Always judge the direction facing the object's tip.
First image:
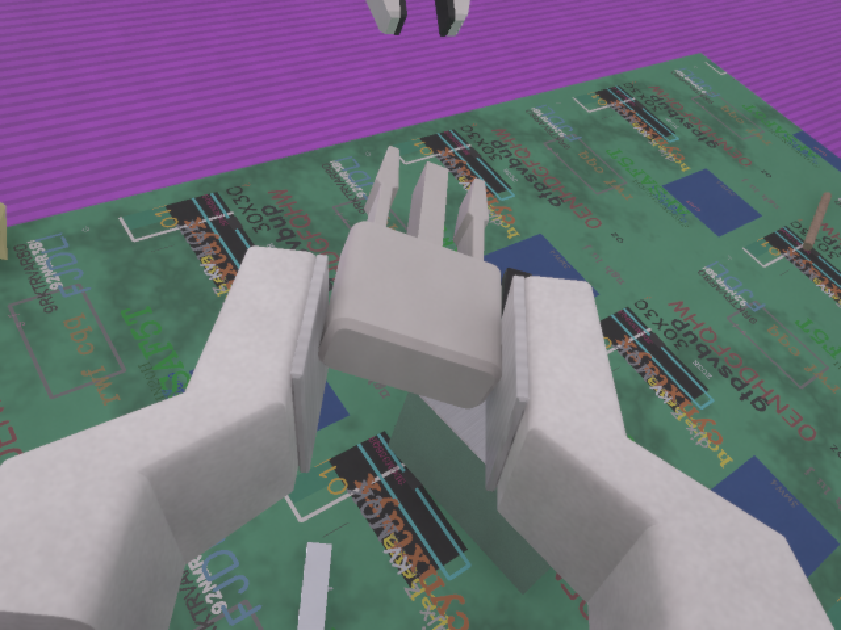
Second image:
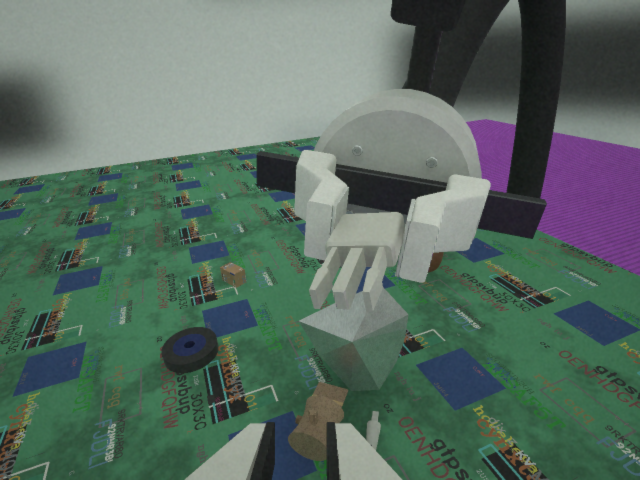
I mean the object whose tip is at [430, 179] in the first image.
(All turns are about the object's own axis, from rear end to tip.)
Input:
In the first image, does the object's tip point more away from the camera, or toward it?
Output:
away
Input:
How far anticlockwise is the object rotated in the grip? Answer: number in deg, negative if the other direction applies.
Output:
16
